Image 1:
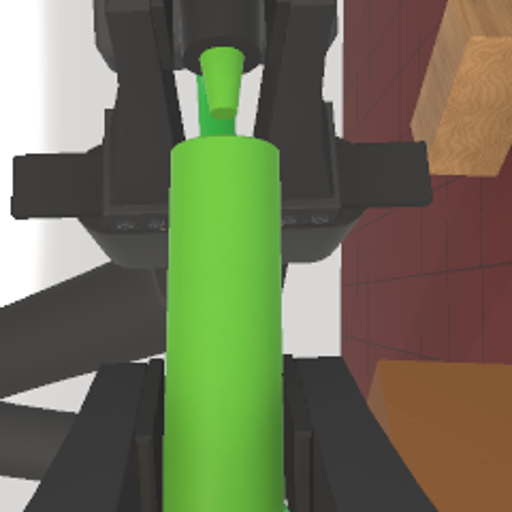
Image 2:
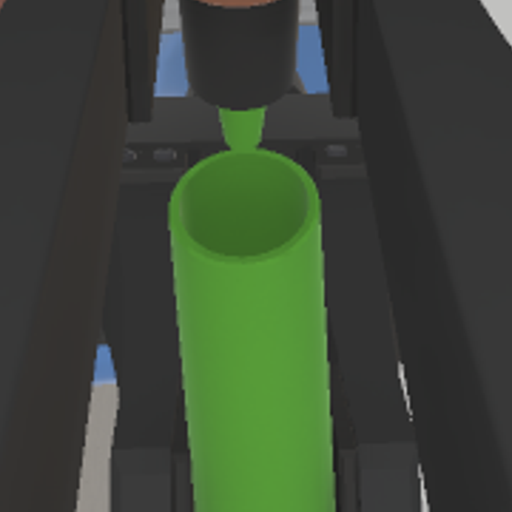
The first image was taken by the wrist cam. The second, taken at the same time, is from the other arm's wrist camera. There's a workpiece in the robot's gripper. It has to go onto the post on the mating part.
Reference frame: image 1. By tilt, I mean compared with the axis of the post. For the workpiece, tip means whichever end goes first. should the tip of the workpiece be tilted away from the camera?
yes
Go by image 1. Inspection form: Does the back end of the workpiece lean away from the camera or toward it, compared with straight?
The back end leans 5° away from the camera.
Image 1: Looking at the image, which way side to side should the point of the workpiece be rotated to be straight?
Left
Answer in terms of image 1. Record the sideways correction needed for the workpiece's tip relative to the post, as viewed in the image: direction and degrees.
Left, 2°
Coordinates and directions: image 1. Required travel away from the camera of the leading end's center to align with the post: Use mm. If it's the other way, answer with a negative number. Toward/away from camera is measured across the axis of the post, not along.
-4
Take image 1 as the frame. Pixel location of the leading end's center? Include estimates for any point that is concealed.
(225, 152)
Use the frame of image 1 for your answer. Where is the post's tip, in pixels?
(223, 113)
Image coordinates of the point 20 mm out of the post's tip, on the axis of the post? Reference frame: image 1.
(229, 255)
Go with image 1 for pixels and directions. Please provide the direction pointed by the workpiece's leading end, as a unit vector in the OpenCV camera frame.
[0.01, -0.97, 0.24]
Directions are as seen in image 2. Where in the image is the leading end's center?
(243, 201)
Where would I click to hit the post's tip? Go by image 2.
(242, 136)
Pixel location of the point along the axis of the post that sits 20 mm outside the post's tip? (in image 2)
(246, 283)
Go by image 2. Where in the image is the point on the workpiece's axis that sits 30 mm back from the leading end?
(260, 442)
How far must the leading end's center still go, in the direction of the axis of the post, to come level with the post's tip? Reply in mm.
4 mm
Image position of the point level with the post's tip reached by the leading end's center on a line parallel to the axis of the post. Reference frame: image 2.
(243, 170)
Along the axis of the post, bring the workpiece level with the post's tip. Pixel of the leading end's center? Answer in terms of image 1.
(224, 126)
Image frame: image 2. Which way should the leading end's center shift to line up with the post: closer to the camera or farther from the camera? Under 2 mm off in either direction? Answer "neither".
Farther
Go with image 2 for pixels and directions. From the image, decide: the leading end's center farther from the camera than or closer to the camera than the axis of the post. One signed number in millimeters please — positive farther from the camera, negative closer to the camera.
-4
